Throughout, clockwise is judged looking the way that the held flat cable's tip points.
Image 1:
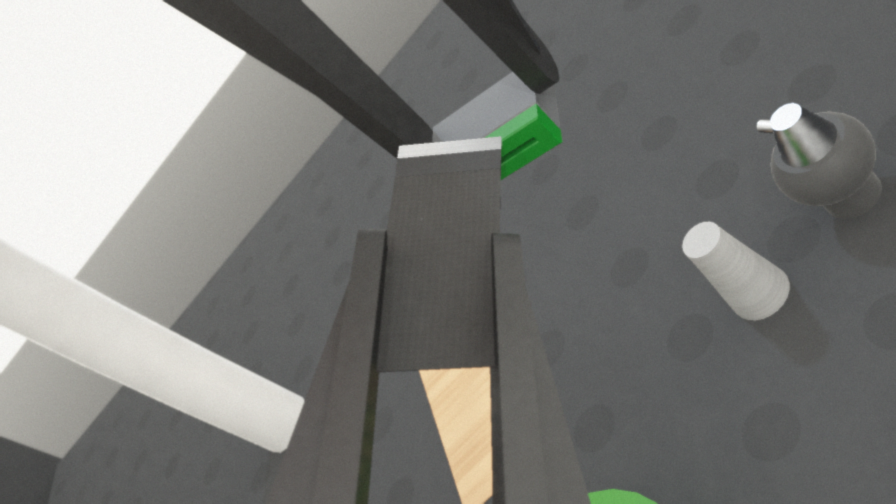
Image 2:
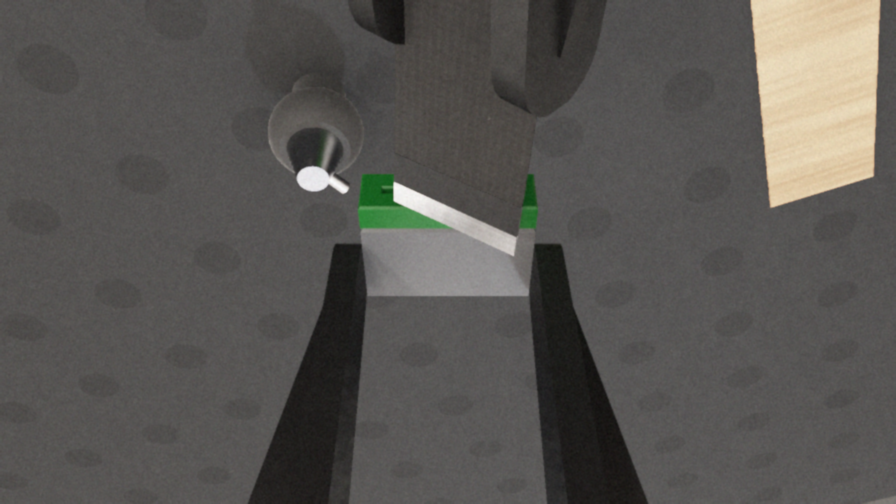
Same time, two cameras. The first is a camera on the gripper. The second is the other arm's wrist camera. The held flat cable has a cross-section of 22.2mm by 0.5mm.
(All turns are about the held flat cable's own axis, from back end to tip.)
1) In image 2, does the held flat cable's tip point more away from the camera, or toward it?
Away
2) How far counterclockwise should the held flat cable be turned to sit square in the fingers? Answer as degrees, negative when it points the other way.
-11
